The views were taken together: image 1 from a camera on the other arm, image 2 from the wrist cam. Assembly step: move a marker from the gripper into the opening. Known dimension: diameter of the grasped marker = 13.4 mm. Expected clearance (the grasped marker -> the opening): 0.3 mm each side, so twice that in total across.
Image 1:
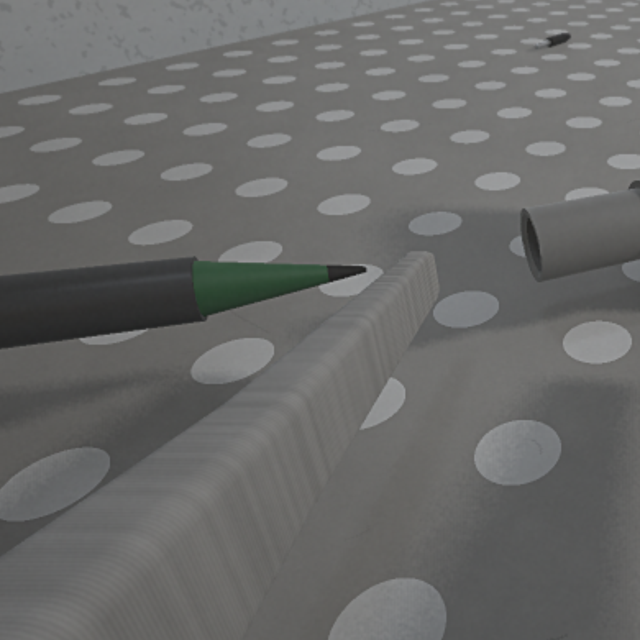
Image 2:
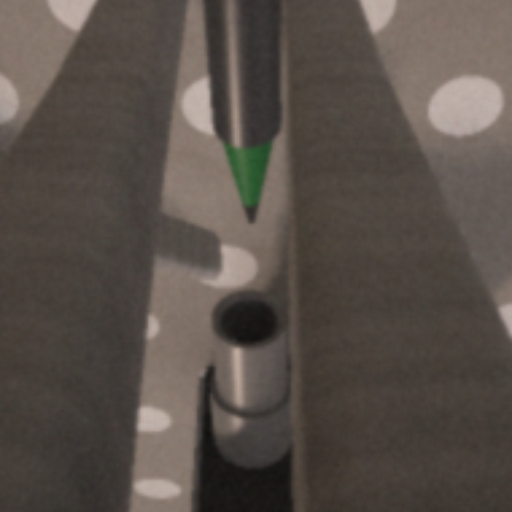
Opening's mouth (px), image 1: x=531, y=245
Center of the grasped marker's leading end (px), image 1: x=366, y=269
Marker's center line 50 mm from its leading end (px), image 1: x=82, y=302
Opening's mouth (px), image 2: x=249, y=318
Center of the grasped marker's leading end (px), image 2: x=251, y=221
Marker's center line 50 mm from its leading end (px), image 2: x=244, y=49
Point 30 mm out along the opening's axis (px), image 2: x=246, y=239
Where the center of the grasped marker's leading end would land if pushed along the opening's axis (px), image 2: x=254, y=324
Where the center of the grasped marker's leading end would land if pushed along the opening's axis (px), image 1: x=528, y=237
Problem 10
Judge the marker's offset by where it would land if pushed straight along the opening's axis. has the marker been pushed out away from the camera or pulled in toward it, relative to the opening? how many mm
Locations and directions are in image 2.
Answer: pulled in toward the camera, 2 mm
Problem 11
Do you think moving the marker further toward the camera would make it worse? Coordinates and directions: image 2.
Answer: Yes
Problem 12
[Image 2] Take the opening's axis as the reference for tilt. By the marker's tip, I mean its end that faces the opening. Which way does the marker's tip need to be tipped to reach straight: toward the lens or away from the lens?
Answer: Toward the lens, by 6°.
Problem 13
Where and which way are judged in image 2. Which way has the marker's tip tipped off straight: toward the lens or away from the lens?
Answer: Away from the lens, by 6°.
